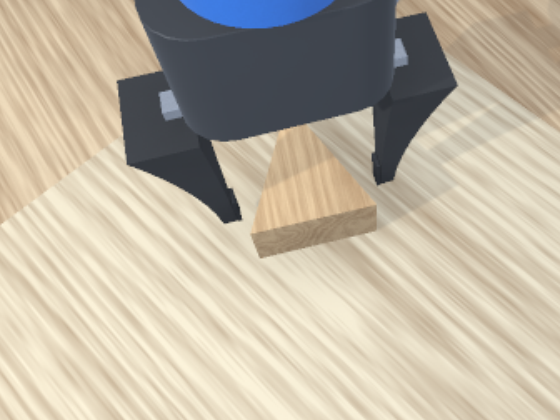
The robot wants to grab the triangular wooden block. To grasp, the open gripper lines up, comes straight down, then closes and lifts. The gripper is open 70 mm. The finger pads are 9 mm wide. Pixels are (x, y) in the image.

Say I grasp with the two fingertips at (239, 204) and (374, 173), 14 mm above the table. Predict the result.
It's held firmly, and lifts cleanly.
